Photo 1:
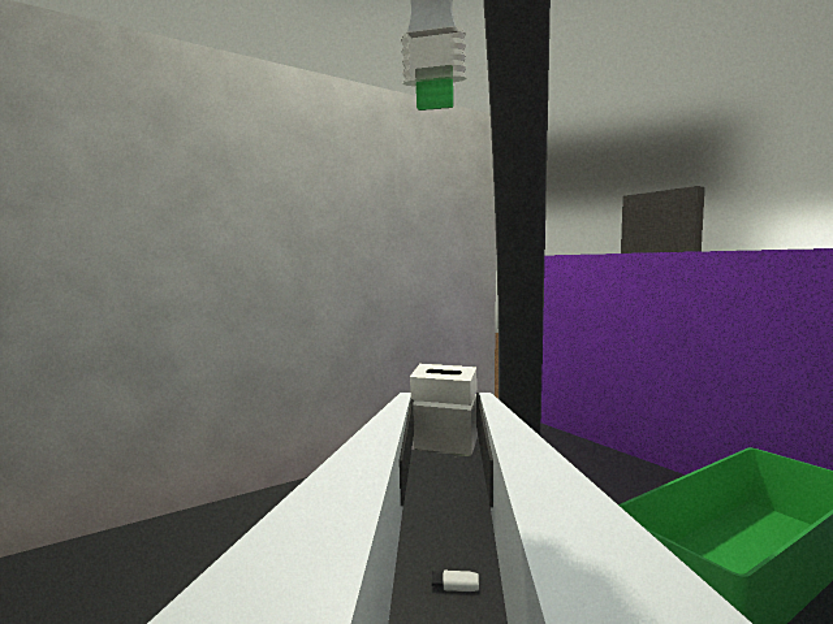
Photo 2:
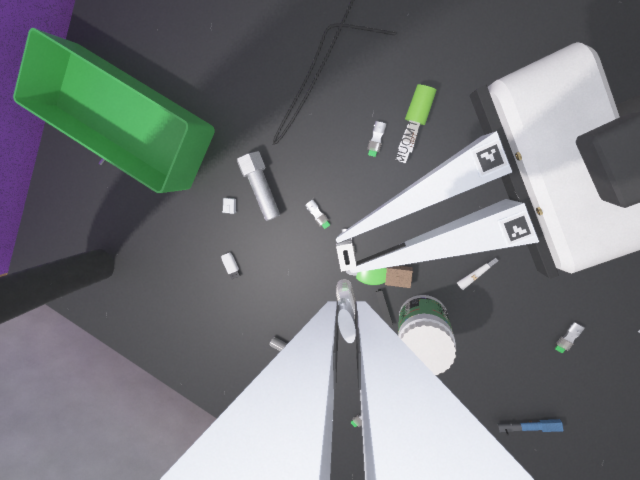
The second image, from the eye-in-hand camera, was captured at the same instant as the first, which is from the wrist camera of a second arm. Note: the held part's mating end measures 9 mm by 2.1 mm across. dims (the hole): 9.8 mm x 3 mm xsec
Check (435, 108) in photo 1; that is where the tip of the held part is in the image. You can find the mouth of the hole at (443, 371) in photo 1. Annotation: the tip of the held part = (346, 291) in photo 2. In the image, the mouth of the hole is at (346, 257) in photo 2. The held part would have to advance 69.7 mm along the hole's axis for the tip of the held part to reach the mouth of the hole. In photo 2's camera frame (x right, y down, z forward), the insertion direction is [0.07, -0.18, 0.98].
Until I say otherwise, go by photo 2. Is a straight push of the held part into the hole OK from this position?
Not yet. Roll the held part 3° clockwise, as seen from its rear end. Then guide it straight in.
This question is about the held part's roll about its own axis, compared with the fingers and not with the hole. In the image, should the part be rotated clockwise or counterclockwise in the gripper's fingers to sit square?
clockwise
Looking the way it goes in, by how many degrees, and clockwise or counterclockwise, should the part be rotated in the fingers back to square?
It should be rotated 13° clockwise back to square.
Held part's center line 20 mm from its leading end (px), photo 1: (432, 17)
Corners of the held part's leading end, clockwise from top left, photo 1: (417, 109), (451, 106), (453, 107), (419, 110)
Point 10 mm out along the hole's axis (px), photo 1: (442, 338)
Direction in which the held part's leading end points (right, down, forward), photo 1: [0.05, 0.97, 0.26]
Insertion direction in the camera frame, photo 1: [0.05, 0.97, 0.26]
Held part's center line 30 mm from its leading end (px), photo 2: (346, 316)
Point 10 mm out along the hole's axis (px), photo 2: (346, 261)
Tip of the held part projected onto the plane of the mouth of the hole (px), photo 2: (346, 257)
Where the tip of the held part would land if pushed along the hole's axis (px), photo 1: (444, 371)
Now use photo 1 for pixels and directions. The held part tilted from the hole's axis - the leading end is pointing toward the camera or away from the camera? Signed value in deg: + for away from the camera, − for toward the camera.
0
